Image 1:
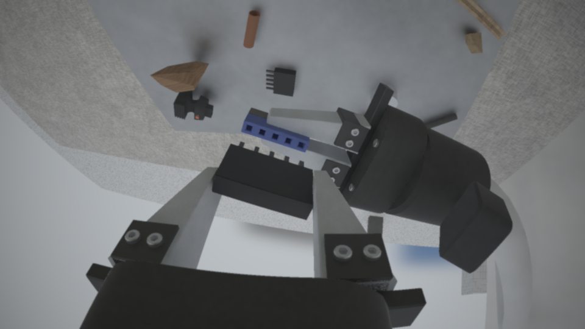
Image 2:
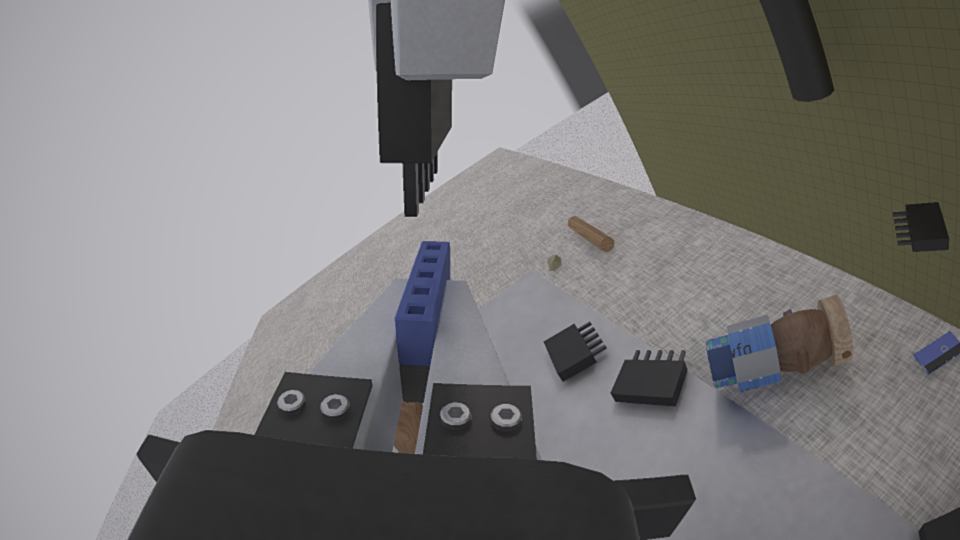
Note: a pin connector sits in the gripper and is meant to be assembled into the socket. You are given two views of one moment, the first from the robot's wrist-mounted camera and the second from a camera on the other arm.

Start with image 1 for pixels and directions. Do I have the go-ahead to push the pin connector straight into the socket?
Yes. It's lined up and straight, so guide it straight in.
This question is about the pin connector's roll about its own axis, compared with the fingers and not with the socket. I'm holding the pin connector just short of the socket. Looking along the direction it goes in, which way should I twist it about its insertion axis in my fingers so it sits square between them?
Counterclockwise
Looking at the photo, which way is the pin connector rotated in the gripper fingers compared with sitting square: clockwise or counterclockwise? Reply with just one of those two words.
clockwise
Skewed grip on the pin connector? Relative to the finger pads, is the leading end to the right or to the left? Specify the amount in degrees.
0 deg
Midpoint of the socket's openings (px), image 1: (275, 136)
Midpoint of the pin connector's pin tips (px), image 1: (271, 153)
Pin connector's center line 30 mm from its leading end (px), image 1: (264, 187)
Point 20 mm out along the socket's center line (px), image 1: (271, 152)
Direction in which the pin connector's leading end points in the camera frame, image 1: [0.04, -0.51, 0.86]
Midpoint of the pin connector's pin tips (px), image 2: (423, 190)
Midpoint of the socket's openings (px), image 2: (426, 273)
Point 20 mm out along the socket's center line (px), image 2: (423, 192)
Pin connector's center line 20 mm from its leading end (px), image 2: (422, 99)
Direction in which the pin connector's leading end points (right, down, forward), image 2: [-0.02, 0.89, 0.45]
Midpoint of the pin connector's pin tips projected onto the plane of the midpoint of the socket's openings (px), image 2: (426, 273)
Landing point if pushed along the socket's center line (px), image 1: (275, 136)
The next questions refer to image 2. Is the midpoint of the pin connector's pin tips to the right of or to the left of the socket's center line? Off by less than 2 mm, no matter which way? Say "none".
none
